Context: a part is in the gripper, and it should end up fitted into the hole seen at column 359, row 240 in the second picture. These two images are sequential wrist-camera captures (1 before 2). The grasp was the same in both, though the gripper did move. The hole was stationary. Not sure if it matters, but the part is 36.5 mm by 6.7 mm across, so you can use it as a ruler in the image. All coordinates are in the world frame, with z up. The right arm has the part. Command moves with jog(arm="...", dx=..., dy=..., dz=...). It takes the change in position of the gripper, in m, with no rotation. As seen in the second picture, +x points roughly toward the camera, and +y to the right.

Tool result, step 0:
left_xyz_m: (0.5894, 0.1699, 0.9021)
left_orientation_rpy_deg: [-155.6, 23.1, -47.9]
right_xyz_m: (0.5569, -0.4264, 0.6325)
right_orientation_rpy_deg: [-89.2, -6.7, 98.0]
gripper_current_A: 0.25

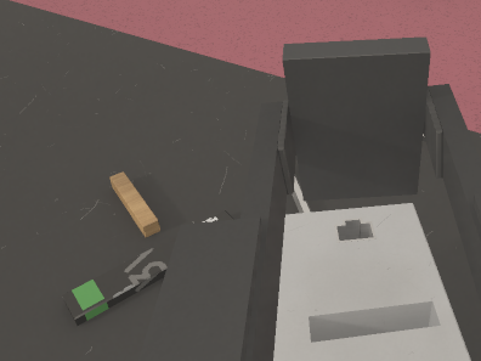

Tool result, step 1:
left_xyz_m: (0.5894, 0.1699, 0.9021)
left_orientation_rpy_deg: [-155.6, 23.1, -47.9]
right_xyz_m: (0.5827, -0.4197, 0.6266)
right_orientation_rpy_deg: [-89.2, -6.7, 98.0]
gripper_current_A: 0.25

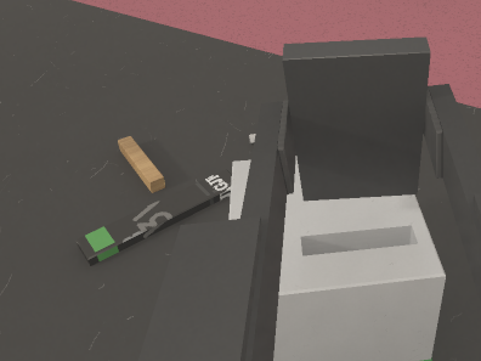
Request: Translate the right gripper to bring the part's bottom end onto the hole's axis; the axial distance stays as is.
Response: jog(arm="right", dx=0.0053, dy=0.0007, dz=0.0000)
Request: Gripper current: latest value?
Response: 0.25 A
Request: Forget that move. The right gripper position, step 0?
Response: (0.5569, -0.4264, 0.6325)
